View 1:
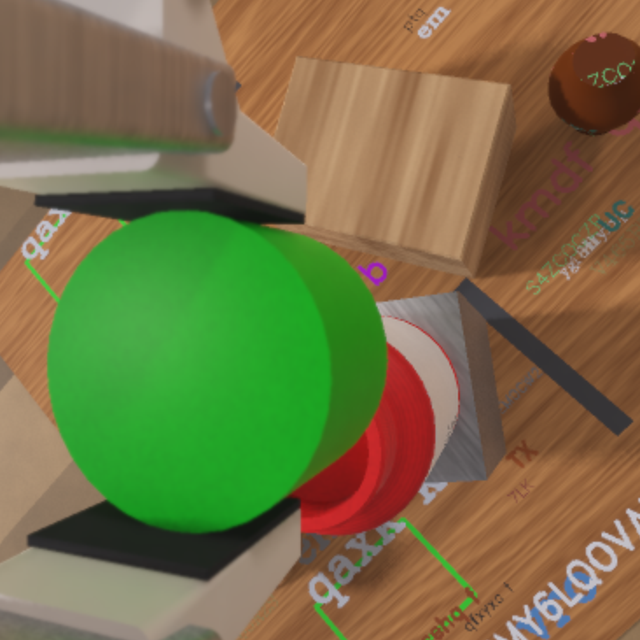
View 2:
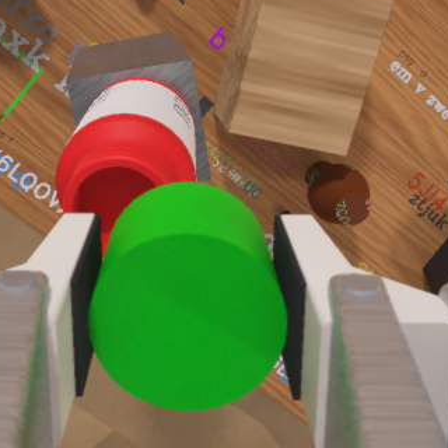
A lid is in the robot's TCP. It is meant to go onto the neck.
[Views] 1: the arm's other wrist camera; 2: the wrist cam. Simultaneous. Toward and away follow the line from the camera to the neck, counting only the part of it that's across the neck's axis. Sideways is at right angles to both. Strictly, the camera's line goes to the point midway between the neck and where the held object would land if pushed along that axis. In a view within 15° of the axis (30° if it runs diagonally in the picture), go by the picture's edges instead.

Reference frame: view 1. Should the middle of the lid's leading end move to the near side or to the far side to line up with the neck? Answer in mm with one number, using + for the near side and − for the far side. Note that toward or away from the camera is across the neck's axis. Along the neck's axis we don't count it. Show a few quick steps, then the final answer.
View 1: leading end at (264, 353), neck at (298, 446)
View 2: leading end at (187, 257), neck at (118, 210)
Let g be the gap along the axis, d the offset away from view 1's camera, and s the offset downward in view 1
s ≈ -12.7 mm
In view 1 it looks -2.7 mm out along the axis: 0.35 g + 0.92 d + 0.16 s = -2.7
In view 2 it looks 5.1 mm out along the axis: 0.43 g - 0.67 d + 0.61 s = 5.1
Solving: g = 18.0 mm, d = -7.6 mm
=> -7.6

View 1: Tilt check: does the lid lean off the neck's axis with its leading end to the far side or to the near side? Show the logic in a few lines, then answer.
If it were straight, the lid would be seen about 20° from end-on
It's seen about 22° from end-on
Its back end leans 22 - 20 = 2° to the far side, so its leading end points to the near side
=> Near side

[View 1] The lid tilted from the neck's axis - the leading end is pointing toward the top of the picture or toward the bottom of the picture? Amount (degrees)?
1° down
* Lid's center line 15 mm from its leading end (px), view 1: (210, 363)
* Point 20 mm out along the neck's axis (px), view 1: (249, 479)
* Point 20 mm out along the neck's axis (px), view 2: (106, 255)
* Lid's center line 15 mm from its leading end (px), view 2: (187, 299)
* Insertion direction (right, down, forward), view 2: [0.04, -0.26, 0.96]
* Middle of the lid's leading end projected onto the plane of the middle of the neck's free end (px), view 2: (187, 215)
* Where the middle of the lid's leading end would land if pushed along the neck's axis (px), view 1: (307, 343)

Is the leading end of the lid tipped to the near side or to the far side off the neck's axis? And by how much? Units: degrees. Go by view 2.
2° to the far side
